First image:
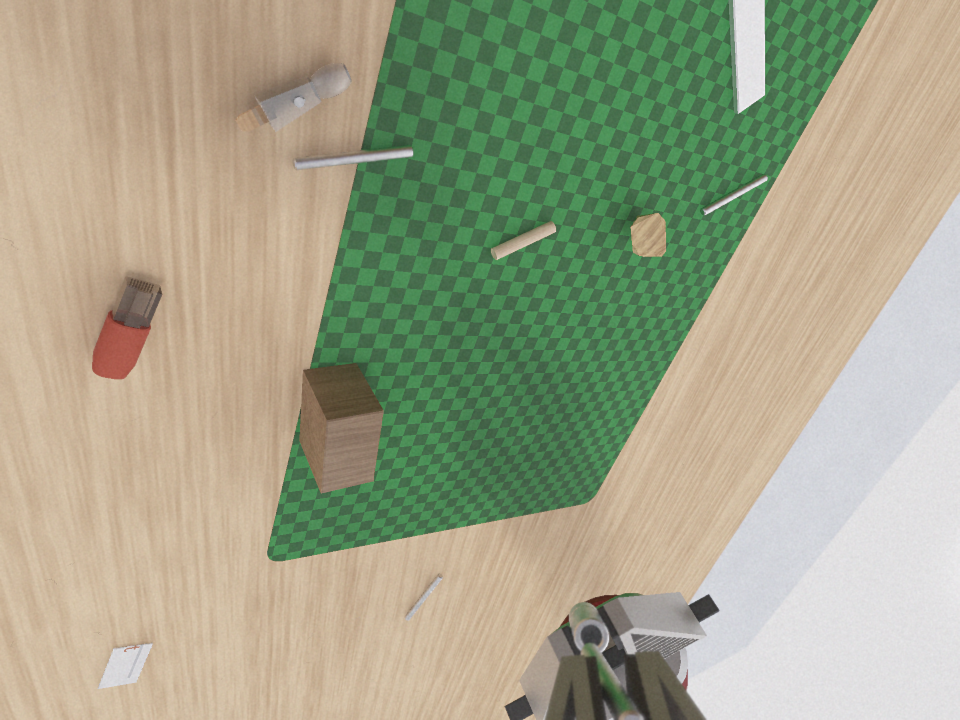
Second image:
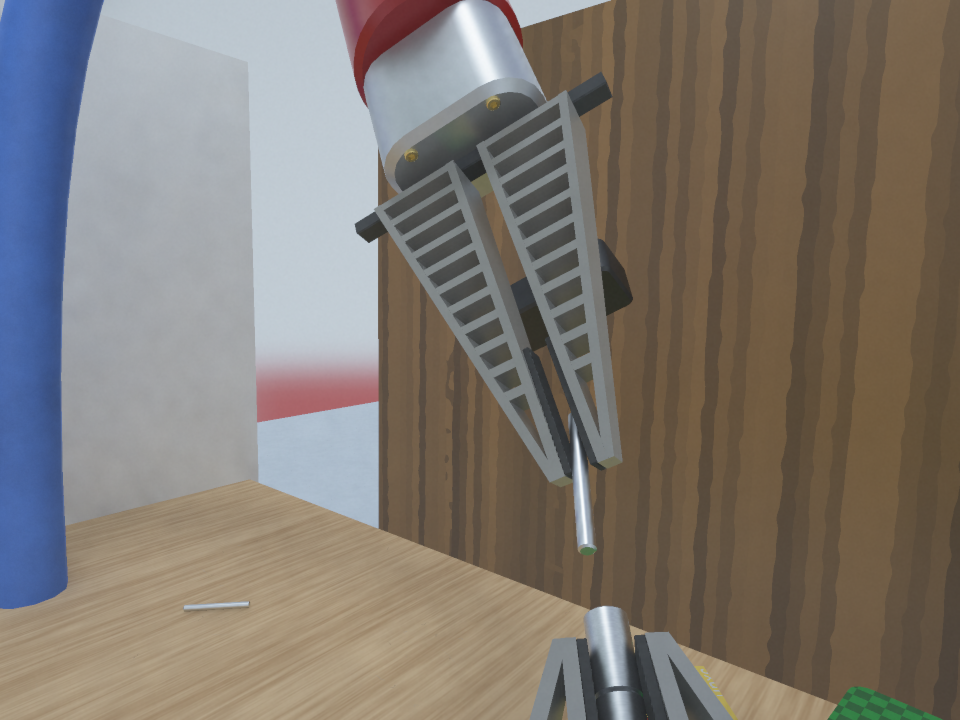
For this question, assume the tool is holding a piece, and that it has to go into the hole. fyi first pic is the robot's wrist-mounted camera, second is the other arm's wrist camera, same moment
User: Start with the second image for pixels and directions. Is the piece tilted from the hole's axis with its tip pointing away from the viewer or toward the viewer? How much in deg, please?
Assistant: 1 degree away

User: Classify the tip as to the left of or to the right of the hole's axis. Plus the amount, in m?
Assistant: 0.002 m left

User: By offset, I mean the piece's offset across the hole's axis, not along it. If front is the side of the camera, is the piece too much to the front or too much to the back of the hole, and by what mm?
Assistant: Too much to the back, 1 mm.

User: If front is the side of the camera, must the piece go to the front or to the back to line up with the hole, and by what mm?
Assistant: To the front, 1 mm.
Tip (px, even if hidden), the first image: (590, 652)
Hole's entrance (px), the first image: (591, 636)
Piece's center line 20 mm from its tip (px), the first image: (604, 677)
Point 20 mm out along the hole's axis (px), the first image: (599, 657)
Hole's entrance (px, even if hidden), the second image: (605, 616)
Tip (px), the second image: (587, 551)
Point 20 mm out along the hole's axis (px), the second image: (592, 538)
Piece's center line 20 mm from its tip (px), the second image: (581, 485)
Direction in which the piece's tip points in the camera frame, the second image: [-0.06, 0.63, -0.78]
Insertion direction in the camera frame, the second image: [-0.01, 0.61, -0.80]
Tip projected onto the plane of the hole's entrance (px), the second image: (597, 620)
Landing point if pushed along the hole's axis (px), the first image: (583, 635)
